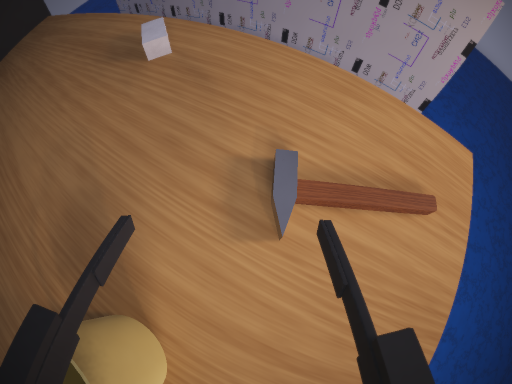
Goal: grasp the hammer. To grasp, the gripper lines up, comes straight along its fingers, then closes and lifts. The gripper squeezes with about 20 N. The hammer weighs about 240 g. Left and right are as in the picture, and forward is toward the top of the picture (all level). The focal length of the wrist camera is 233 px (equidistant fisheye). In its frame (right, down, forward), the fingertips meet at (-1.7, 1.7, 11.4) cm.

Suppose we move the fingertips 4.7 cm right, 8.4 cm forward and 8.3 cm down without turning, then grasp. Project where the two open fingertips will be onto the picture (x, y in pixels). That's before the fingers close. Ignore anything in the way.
(233, 156) and (332, 159)

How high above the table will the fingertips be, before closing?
0.9 cm

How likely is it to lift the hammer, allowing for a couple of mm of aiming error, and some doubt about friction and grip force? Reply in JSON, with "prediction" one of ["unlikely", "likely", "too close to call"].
{"prediction": "likely"}
